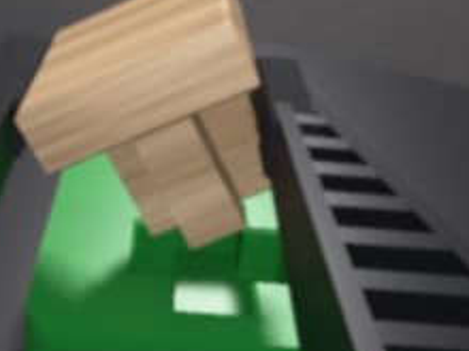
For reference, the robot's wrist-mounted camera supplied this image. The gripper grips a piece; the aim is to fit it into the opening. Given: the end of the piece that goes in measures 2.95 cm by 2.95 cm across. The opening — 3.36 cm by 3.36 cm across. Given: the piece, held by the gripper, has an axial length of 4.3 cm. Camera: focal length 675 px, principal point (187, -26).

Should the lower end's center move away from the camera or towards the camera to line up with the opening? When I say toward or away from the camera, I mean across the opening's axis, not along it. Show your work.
Lower end at (217, 197), opening at (212, 250)
Gap along the axis ≈ 12.6 mm
Pushed straight in, it lands at (210, 245)
Its miss has a component of 4.0 px away from the camera
Scale that way ≈ 3.06 px/mm
Offset = 4.0 / 3.06 = 1.3 mm
So: Towards
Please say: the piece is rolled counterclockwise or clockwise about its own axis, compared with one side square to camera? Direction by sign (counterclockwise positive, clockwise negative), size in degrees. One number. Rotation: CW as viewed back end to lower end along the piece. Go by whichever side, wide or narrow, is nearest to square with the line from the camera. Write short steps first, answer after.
Across its lower end, its midline runs from (159, 220) to (275, 173)
Square to the camera, that would run from (160, 229) to (272, 166)
So it's rolled about 13° clockwise
So: -13
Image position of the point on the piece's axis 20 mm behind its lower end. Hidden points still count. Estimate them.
(177, 121)
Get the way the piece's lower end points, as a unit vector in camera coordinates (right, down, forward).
[0.42, 0.87, 0.25]
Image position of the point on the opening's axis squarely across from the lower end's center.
(218, 201)
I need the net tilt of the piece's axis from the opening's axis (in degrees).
31
